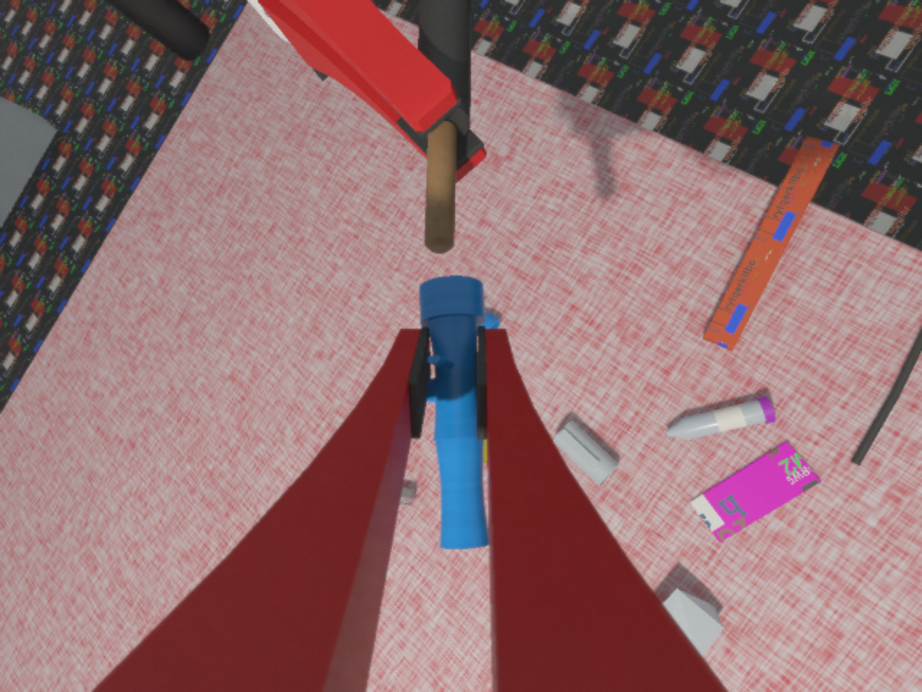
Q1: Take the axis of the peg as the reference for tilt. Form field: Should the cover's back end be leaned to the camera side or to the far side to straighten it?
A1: The back end should be leaned 6° to the camera side.

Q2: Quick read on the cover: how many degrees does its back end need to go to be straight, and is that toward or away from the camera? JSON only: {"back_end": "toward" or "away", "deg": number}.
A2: {"back_end": "toward", "deg": 6}

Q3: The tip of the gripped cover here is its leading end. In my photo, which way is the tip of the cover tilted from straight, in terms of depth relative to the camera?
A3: Toward the camera

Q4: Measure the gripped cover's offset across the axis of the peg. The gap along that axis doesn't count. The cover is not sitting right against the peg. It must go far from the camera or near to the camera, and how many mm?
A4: Near to the camera, by 1.5 mm.

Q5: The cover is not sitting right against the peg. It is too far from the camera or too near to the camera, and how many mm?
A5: Too far from the camera, by 1.5 mm.

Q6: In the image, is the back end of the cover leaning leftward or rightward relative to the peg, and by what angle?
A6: Rightward, 4°

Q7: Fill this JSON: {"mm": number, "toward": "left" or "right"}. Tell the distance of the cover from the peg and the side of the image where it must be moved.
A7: {"mm": 2.9, "toward": "left"}

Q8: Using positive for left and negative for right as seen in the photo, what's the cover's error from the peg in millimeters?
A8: -2.9 mm

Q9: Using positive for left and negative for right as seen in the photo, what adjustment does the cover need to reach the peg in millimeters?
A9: +2.9 mm
